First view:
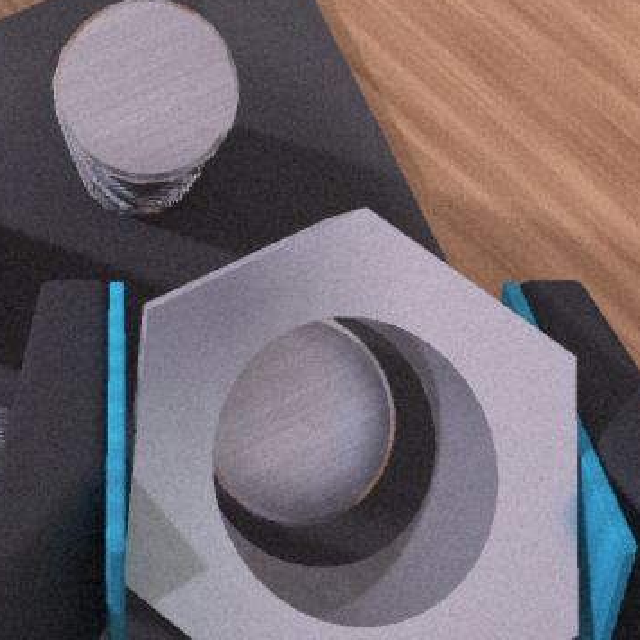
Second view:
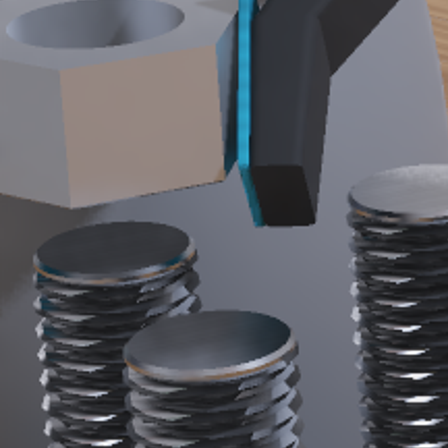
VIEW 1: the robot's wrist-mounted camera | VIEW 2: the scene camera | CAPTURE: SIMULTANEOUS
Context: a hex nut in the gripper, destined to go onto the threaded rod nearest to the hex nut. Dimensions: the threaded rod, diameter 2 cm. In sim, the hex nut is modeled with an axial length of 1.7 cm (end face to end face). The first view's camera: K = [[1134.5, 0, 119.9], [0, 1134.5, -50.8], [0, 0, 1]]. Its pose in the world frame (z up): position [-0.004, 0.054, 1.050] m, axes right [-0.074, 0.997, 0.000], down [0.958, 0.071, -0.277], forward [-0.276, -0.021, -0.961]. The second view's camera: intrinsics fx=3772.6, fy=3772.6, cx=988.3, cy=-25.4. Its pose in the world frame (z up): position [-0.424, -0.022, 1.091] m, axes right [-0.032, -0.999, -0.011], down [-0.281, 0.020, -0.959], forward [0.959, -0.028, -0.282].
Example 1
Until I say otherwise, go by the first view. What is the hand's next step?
It's lined up and straight, so guide it straight on.

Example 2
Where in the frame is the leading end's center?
(316, 435)

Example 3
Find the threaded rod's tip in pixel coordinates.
(296, 415)

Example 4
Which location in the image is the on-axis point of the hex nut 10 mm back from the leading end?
(337, 452)

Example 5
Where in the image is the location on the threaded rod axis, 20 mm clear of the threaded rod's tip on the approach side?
(334, 445)

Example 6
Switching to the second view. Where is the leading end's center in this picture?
(106, 158)

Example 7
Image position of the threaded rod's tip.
(113, 247)

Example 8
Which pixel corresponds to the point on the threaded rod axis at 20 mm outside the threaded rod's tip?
(101, 89)

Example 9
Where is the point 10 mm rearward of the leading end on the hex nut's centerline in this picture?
(100, 78)

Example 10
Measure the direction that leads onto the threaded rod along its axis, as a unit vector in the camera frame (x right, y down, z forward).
[0.01, 0.96, 0.28]

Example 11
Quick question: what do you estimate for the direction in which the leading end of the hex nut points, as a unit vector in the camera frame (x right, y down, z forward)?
[0.01, 0.96, 0.28]

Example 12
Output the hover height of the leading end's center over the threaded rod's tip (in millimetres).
11

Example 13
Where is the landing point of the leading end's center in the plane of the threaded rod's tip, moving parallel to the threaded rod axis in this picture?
(114, 246)

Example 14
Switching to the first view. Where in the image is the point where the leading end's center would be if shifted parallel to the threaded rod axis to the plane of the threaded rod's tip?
(296, 419)
